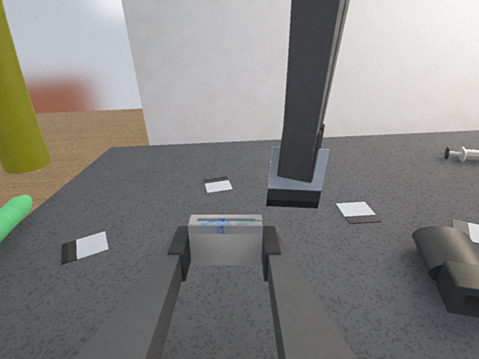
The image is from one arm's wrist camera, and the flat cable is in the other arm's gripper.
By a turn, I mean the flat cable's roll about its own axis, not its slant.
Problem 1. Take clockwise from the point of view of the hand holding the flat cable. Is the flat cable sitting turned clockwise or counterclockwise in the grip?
Counterclockwise

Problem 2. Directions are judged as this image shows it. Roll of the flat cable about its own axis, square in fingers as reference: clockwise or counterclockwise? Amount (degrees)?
22° counterclockwise

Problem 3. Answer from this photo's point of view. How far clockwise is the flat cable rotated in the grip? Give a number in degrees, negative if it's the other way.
-22
